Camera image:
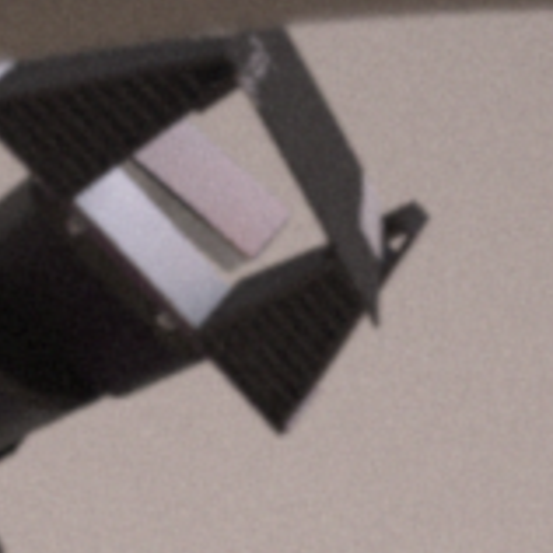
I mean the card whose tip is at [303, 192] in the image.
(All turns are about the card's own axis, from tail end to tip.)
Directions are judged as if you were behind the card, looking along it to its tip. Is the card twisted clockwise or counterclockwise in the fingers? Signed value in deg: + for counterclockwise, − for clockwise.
12
